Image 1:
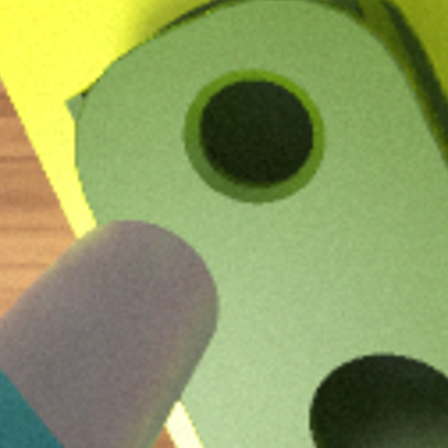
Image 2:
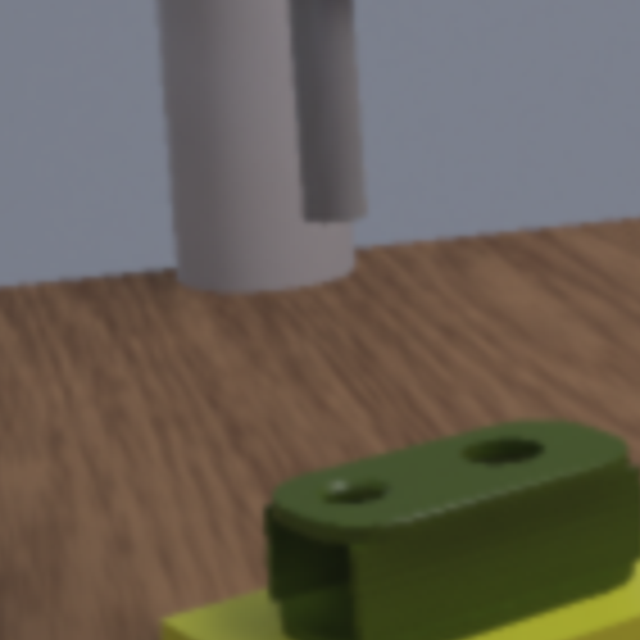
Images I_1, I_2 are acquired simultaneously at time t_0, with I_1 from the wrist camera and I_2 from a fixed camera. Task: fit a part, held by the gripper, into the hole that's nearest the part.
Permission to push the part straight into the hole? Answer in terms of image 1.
Yes. It's lined up and straight, so slide it straight in.
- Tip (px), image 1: (135, 299)
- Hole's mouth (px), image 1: (253, 137)
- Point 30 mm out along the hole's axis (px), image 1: (210, 195)
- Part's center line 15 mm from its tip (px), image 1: (88, 361)
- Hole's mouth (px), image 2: (353, 491)
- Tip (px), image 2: (335, 216)
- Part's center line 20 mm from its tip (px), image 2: (329, 130)
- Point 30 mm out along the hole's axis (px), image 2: (345, 366)
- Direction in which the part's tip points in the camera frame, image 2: [0.05, 0.99, 0.15]
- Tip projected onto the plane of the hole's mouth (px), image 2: (353, 491)
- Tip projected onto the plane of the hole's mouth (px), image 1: (252, 137)
